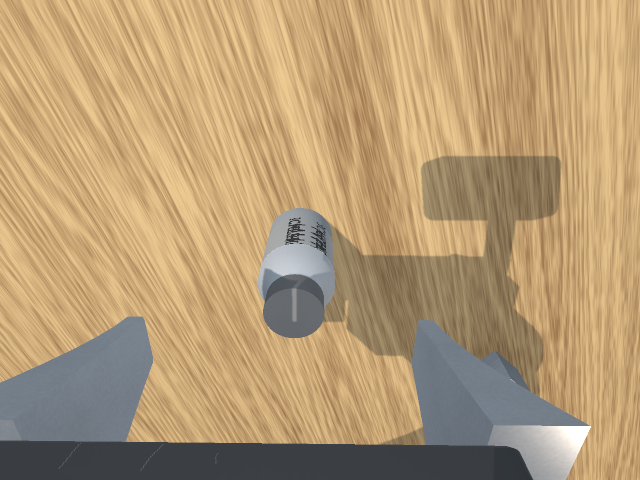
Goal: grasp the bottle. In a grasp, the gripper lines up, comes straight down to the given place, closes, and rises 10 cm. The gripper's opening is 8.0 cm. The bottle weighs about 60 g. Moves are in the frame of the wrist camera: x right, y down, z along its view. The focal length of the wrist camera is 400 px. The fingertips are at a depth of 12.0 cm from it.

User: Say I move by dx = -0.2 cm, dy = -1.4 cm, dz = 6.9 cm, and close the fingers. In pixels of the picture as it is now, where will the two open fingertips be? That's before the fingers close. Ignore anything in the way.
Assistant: (206, 272) and (375, 274)

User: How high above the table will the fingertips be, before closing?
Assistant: 6.6 cm

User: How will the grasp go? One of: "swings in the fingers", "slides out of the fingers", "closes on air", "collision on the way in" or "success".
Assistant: success

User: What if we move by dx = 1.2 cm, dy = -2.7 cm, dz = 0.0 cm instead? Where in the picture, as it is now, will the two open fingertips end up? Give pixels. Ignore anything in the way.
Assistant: (188, 249) and (453, 253)

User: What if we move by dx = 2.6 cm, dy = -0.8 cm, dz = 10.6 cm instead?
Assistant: (274, 278) and (415, 280)

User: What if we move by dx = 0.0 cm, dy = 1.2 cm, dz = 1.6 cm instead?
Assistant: (169, 363) and (403, 366)

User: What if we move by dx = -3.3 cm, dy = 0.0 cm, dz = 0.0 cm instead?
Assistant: (38, 338) and (304, 342)
